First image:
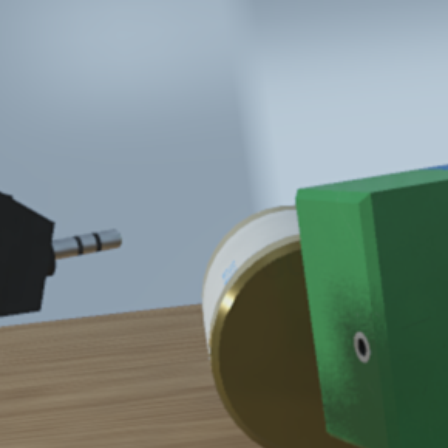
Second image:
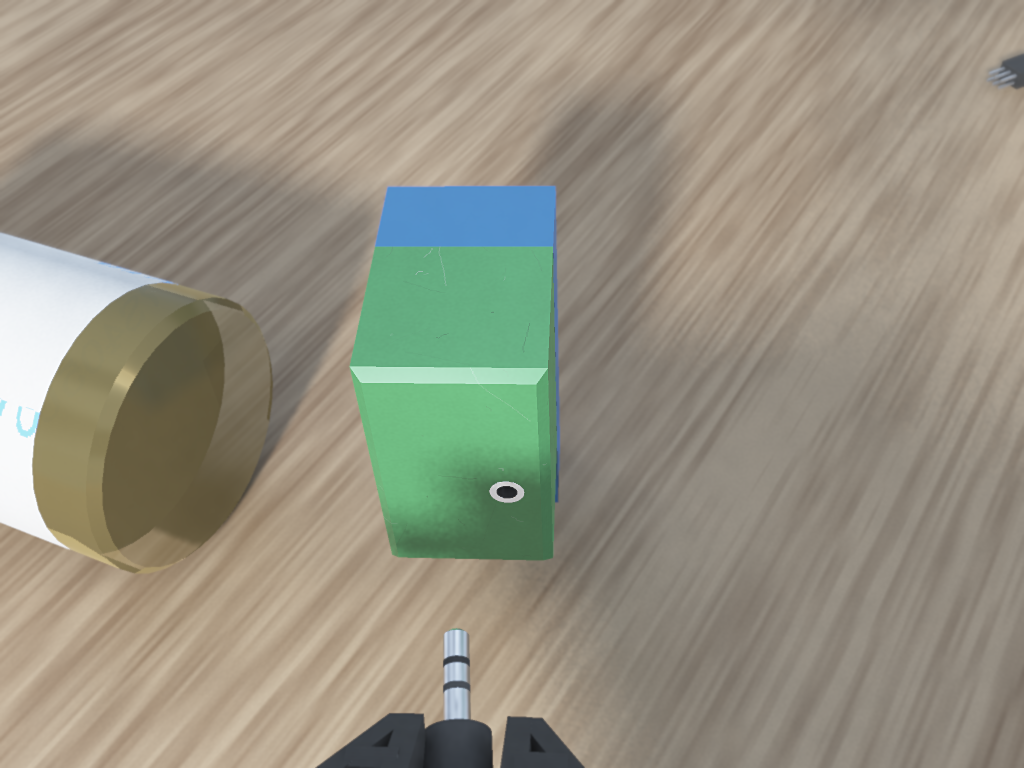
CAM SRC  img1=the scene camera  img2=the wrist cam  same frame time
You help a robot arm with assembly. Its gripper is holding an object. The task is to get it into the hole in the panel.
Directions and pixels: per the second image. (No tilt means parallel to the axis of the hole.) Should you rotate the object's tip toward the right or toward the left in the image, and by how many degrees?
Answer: Toward the right, 6°
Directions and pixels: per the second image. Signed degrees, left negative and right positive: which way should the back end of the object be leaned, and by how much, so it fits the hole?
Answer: -6°
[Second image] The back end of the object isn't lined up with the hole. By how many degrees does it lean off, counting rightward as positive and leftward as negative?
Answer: +6°
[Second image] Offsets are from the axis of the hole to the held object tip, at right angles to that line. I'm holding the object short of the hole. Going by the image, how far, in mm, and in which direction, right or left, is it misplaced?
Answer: 6 mm, left
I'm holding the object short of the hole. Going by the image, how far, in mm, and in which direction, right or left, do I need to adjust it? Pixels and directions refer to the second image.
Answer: 6 mm, right
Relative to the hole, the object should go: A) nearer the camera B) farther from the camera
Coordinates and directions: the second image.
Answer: B
